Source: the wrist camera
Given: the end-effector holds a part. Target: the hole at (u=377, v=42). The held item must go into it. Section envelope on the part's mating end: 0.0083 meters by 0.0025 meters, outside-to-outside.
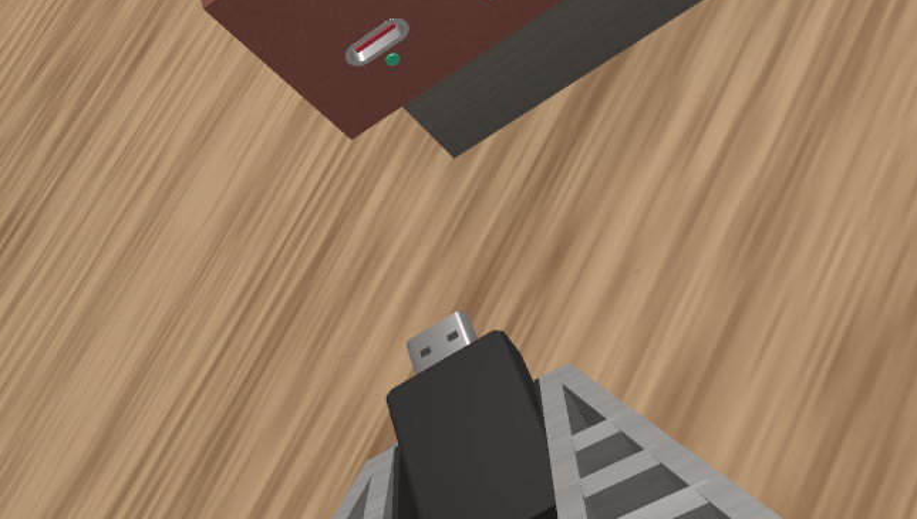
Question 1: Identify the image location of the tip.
(436, 330)
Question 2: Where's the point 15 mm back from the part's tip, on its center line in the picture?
(472, 428)
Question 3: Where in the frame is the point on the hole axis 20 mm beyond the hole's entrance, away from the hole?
(417, 141)
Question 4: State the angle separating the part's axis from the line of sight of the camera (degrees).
47
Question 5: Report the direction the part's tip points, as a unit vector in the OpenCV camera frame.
[-0.24, -0.57, 0.79]
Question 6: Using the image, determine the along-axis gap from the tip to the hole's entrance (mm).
43
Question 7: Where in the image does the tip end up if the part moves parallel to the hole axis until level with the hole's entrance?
(349, 88)
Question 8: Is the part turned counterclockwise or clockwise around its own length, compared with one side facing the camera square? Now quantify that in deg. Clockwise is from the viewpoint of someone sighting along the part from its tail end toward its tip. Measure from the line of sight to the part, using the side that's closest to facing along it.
14° counterclockwise
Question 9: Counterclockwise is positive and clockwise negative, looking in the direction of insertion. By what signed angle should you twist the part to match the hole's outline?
+5°
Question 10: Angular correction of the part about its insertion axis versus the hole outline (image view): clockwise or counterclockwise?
counterclockwise
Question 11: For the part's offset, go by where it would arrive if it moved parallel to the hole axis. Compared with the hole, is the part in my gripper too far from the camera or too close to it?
It's too far from the camera.
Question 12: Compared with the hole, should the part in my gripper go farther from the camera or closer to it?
It should go closer to the camera.
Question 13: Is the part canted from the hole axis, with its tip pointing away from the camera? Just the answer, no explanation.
Yes
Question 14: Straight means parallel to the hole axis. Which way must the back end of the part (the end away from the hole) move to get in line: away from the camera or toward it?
Away from the camera
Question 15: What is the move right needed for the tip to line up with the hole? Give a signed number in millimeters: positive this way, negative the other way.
6
